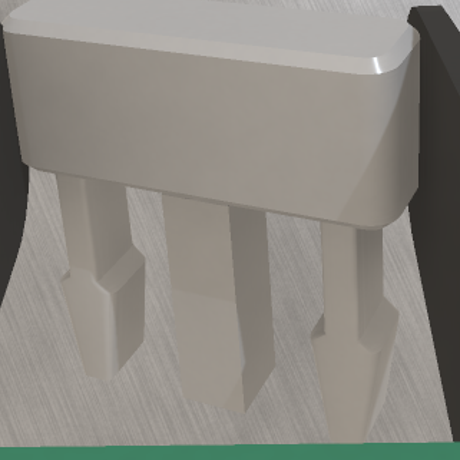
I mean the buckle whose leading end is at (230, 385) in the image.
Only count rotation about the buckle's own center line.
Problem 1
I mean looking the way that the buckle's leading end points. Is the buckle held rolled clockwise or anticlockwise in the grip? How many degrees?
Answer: 23.2° clockwise

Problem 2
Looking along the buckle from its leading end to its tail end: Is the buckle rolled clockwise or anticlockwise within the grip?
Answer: Anticlockwise
